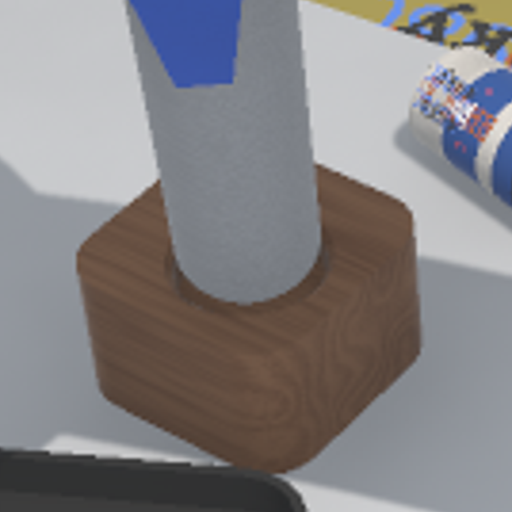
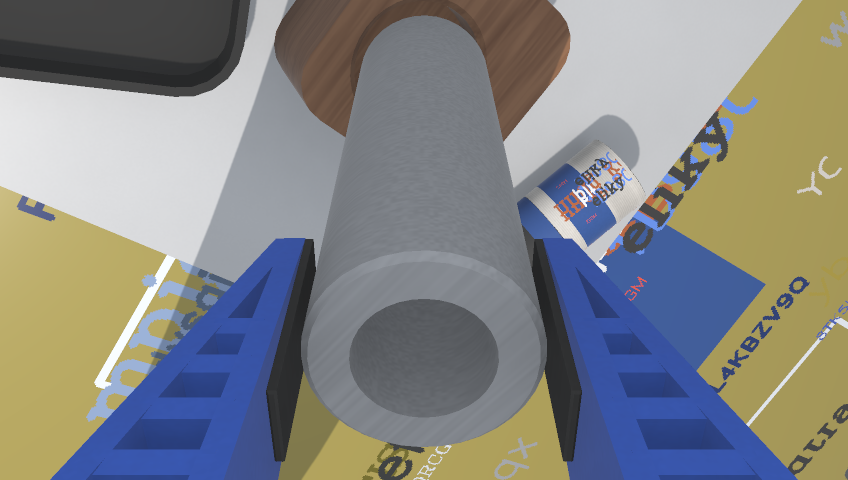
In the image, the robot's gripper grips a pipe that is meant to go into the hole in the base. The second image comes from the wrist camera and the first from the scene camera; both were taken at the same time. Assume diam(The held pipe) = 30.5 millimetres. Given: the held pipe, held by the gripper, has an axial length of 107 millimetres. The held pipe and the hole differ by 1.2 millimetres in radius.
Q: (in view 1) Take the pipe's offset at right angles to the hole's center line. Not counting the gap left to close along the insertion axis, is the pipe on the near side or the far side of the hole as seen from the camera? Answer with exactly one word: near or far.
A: near
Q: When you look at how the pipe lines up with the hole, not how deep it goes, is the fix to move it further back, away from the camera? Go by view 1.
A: Yes
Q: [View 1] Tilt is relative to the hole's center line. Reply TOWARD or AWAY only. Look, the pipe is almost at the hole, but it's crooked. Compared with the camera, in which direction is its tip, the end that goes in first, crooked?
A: AWAY
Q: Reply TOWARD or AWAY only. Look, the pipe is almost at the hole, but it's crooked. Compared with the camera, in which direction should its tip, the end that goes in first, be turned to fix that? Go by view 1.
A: TOWARD
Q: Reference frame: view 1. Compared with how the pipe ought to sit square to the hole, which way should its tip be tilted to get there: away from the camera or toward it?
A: Toward it
